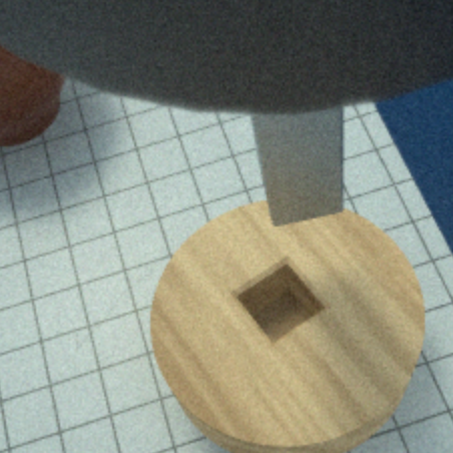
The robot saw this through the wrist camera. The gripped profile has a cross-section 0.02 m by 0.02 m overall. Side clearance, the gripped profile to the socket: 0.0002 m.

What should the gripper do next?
Tilt the gripped profile's back end 2.8° to the right, pivoting on its bottom. Roll it 25.0° anticlockwise, as seen from its back end. Move the gripped profile 8 mm to the left and 16 mm nearer to the camera. Then guide it straight in.
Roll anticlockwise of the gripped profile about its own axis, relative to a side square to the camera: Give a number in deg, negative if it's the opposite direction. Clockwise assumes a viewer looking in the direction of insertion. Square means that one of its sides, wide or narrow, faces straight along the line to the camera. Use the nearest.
6.6
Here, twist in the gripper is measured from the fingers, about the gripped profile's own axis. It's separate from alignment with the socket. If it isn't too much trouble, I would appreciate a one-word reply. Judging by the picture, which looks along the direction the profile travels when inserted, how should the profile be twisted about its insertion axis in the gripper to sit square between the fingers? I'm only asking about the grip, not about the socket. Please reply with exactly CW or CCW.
CW
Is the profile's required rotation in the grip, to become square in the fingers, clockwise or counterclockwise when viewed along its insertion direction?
Clockwise
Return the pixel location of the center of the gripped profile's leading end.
(301, 189)
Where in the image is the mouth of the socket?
(279, 300)
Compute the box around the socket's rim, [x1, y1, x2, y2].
[235, 260, 325, 341]
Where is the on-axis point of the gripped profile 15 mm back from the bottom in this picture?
(297, 154)
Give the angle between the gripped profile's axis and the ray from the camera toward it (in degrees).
36.0
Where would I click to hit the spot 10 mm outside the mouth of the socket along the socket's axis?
(278, 284)
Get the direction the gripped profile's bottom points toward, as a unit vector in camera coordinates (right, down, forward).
[0.13, 0.37, 0.92]
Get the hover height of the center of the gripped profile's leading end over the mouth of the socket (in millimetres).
35
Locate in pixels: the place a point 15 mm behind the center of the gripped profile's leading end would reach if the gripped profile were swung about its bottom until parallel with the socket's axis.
(300, 153)
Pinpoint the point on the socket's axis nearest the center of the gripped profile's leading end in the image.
(274, 240)
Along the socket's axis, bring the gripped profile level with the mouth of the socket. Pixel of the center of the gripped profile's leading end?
(302, 255)
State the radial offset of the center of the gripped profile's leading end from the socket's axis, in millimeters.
18
